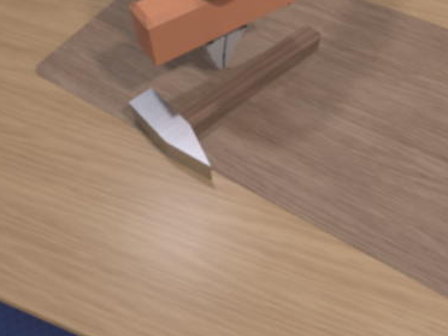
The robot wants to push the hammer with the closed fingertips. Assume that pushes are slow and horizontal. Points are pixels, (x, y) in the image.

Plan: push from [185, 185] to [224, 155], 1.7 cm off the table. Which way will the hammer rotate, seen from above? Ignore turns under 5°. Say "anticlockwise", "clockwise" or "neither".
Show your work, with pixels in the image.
In the image, it goes mostly right.
The center of mass is at [178, 123].
The push's line passes below the center of mass.
Pushing right, below the center of mass, turns it counterclockwise.
Answer: anticlockwise
